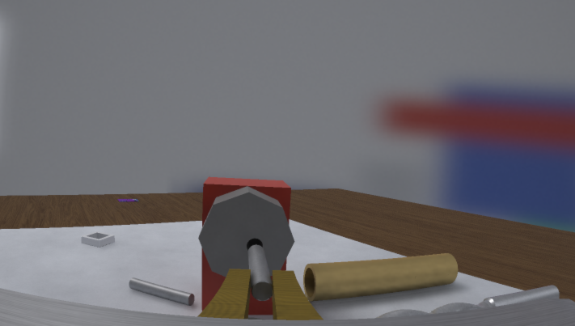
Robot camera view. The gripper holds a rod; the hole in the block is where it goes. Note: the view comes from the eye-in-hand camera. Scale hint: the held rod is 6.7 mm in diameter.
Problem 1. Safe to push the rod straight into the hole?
Yes. It's lined up and straight, so guide it straight in.
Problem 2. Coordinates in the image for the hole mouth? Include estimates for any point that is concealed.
(254,246)
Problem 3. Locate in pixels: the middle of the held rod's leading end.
(256,252)
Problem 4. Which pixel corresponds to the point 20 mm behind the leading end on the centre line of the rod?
(258,268)
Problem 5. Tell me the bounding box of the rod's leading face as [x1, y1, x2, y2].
[247, 244, 264, 260]
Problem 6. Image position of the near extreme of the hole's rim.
(253,238)
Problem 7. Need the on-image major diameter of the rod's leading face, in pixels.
17 px
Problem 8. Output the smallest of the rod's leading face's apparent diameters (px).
16 px
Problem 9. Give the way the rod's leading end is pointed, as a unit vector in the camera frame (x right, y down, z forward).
[-0.14, -0.08, 0.99]
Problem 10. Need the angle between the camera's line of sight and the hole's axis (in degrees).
17°
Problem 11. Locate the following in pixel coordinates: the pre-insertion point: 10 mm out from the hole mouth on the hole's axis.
(256,253)
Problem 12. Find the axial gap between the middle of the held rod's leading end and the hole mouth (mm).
8.9 mm
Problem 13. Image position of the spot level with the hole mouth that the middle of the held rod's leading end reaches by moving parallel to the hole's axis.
(254,246)
